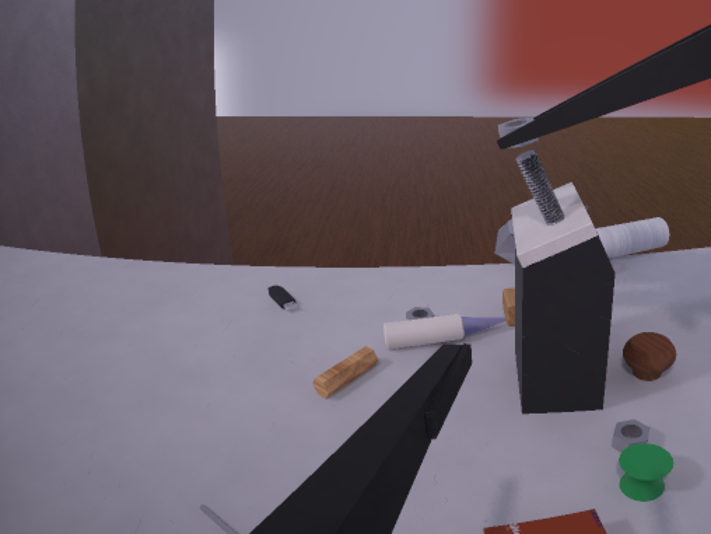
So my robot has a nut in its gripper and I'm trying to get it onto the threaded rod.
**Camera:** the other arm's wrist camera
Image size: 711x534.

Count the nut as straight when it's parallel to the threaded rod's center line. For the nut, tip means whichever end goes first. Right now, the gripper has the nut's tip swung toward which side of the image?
Left

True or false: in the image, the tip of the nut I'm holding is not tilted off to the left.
False
